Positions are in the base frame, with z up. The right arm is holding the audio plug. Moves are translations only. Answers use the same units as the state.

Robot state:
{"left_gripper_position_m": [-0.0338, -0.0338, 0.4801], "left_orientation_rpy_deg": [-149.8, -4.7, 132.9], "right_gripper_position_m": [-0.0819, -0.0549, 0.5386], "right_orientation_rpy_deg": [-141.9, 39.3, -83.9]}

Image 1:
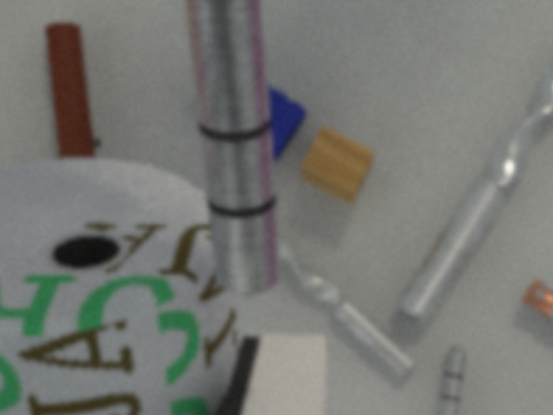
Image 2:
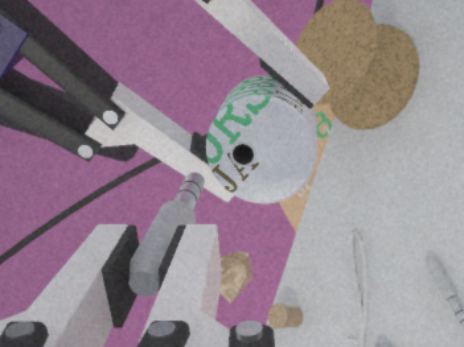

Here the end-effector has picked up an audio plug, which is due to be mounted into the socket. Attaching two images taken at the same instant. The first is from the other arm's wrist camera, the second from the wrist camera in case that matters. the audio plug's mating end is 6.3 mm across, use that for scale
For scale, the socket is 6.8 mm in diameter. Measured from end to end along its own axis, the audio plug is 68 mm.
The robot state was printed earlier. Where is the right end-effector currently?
[-0.0819, -0.0549, 0.5386]

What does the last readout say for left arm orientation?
[-149.8, -4.7, 132.9]

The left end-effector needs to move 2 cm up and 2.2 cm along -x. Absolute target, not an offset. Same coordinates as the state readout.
[-0.0558, -0.0338, 0.5001]
